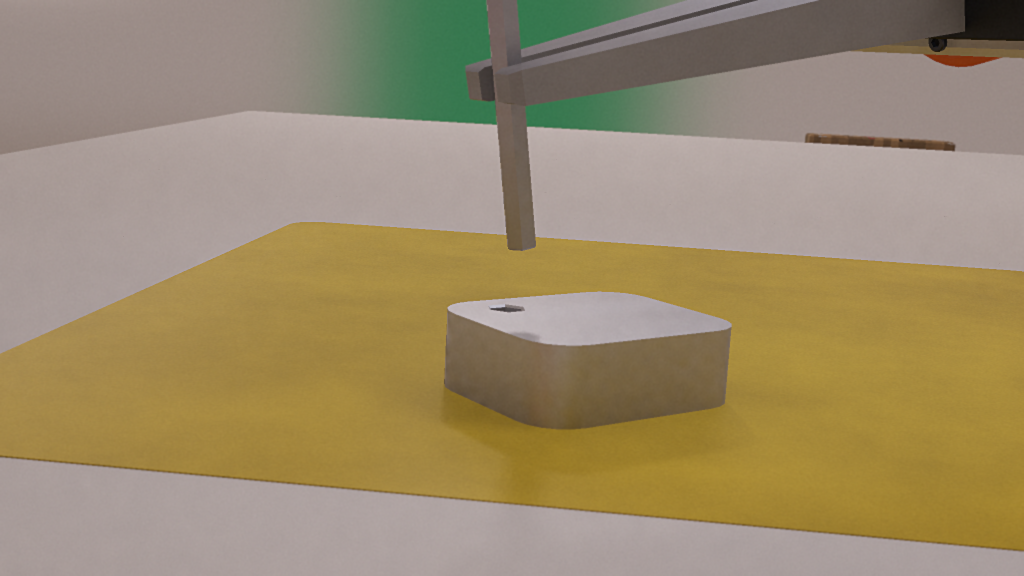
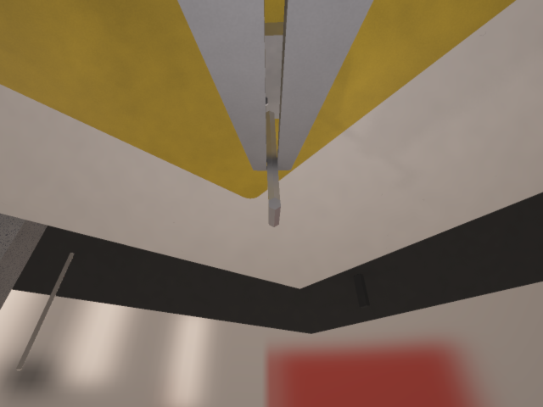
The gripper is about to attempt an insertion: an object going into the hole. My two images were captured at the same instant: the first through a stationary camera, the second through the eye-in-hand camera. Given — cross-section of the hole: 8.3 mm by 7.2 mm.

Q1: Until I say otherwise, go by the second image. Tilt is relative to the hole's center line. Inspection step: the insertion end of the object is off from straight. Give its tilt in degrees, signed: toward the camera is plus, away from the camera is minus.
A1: 10°
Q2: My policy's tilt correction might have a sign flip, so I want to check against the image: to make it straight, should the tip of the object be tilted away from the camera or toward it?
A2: The tip should be tilted away from the camera.
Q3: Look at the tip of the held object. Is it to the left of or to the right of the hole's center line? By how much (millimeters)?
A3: right, 4.4 mm
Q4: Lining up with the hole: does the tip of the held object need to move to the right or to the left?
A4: left
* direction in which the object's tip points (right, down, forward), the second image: [-0.04, -0.90, 0.44]
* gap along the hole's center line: 15.0 mm
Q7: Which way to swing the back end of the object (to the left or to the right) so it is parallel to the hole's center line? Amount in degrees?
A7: left, 2°
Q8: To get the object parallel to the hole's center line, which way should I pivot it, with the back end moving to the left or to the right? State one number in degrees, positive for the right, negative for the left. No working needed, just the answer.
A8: -2
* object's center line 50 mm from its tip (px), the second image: [273, 179]
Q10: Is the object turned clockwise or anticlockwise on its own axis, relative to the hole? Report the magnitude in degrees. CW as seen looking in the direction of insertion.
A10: clockwise, 2°
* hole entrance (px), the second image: [262, 101]
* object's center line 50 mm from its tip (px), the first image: [503, 24]
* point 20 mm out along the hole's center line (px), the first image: [511, 222]
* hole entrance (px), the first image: [506, 308]
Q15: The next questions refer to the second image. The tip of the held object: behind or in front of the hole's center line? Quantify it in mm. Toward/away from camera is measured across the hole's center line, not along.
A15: in front, 0.3 mm
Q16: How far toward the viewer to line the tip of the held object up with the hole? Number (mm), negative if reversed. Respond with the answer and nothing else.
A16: -0.3
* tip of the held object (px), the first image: [521, 247]
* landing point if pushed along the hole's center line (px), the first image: [518, 311]
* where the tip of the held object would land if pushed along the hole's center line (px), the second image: [269, 101]
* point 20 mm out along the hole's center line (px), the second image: [262, 119]
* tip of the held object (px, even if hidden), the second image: [269, 114]
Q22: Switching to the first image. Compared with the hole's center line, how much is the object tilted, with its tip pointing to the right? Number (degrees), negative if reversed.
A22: +8
